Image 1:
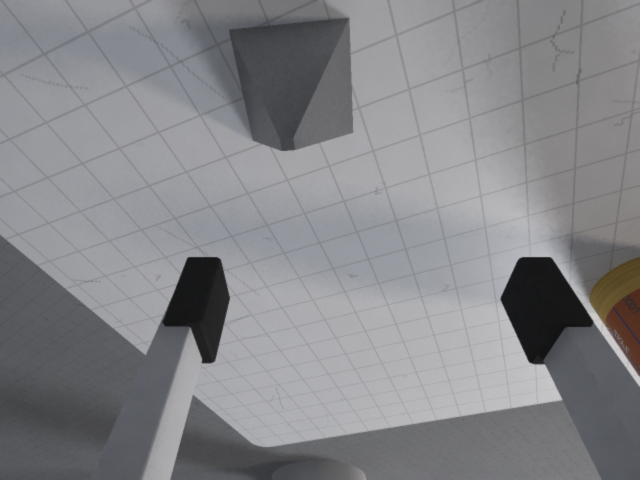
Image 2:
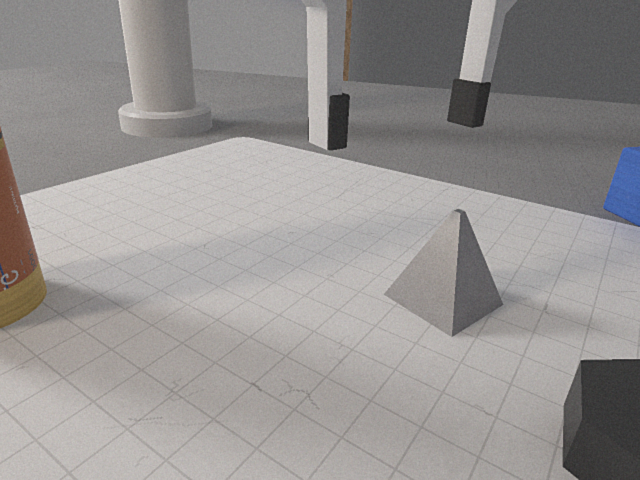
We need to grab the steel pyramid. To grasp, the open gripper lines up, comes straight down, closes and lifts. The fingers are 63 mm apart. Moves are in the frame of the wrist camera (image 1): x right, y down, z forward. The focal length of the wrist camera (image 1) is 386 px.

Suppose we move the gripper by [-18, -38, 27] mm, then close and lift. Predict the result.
It's held firmly, and lifts cleanly.

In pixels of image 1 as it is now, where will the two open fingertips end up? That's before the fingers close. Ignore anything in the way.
[187, 141] and [400, 140]

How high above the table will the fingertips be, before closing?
27 mm

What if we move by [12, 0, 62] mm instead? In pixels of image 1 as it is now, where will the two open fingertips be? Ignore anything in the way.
[295, 262] and [459, 262]

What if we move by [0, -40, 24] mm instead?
[246, 129] and [467, 129]
